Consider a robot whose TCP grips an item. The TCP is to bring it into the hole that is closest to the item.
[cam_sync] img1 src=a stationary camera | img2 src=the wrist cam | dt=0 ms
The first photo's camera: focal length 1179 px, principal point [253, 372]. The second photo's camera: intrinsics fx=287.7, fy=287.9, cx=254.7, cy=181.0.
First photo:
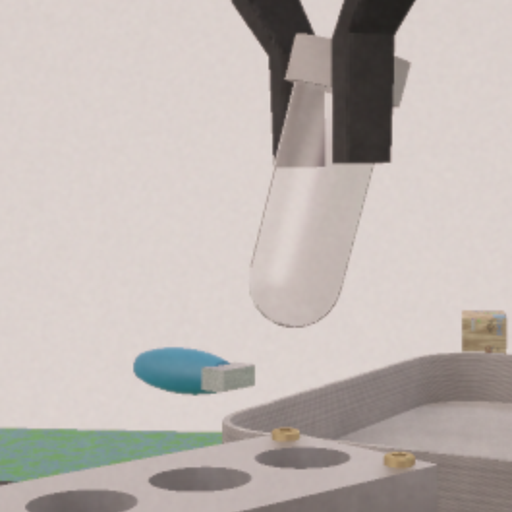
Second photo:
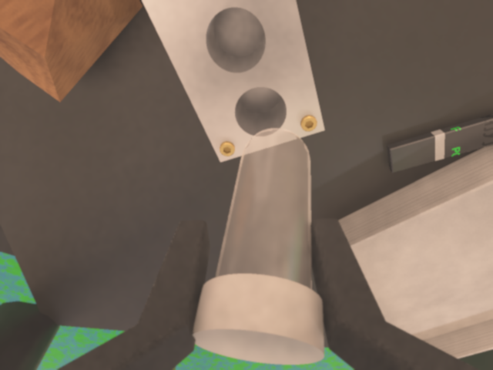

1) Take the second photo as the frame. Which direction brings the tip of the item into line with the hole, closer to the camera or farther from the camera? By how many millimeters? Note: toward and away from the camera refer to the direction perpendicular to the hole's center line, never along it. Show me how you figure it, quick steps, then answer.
The second photo: tip at [277, 140], hole at [260, 113]
The first photo: tip at [283, 325], hole at [302, 457]
Let g be the gap along the axis, d the offset away from the second photo's camera, and s the offset to the right in the second photo
s ≈ 4.8 mm
In the second photo it looks 8.7 mm out along the axis: 0.38 g + 0.92 d - 0.05 s = 8.7
In the first photo it looks 27.4 mm out along the axis: 0.97 g + 0.11 d + 0.19 s = 27.4
Solving: g = 27.5 mm, d = -1.6 mm
Answer: Farther, 1.6 mm
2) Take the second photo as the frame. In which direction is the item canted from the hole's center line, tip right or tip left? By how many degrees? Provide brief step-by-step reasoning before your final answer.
Tip at [277, 140]
50 mm back along its center line: [260, 308]
If it were straight, that would be at [299, 279]
The difference has a component of 42.3 px left
At about 5.52 px/mm, that's 42.3 / 5.52 = 7.7 mm
Its tail end leans asin(7.7 / 50) = 9° that way, so its tip points right
Answer: Right, 9°
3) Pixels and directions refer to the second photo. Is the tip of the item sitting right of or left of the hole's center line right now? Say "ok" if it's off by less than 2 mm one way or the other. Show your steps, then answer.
Tip at [277, 140], hole at [260, 113]
Gap along the axis ≈ 27.4 mm
Pushed straight in, it lands at [272, 107]
Its miss has a component of 12.4 px right
Scale that way ≈ 2.58 px/mm
Offset = 12.4 / 2.58 = 4.8 mm
Answer: Right
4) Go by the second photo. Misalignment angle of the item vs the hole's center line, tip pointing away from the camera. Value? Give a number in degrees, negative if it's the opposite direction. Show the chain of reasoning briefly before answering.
If it were straight, the item would be seen about 28° from end-on
It's seen about 40° from end-on
Its tail end leans 40 - 28 = 12° farther from the camera, so its tip points closer to the camera
Answer: -12
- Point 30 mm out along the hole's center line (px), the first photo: [301, 314]
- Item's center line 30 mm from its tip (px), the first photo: [319, 183]
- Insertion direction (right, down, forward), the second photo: [-0.01, -0.58, 0.81]
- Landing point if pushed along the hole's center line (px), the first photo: [285, 454]
